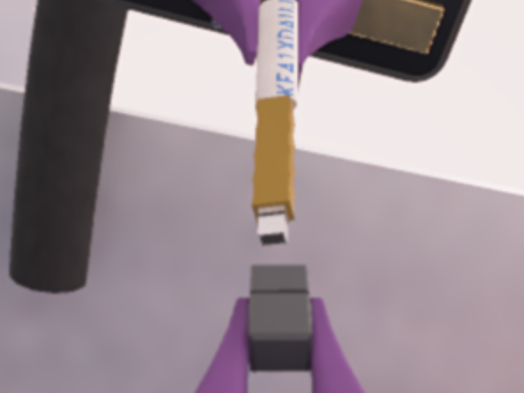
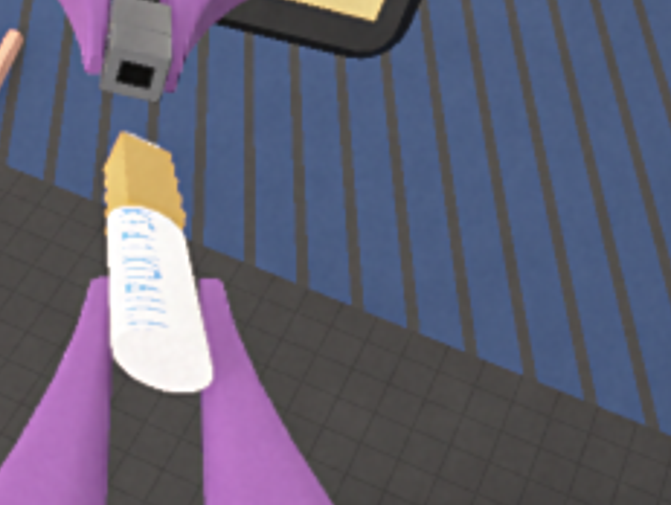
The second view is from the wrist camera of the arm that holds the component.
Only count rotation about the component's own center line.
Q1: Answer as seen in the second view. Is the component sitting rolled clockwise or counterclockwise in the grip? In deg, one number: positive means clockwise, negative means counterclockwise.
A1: +25
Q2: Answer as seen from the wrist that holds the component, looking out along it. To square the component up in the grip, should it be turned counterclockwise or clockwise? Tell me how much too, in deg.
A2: 25 degrees counterclockwise
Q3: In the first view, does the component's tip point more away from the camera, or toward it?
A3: toward
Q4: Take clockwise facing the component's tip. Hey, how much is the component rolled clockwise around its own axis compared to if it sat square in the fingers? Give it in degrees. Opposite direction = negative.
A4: -25
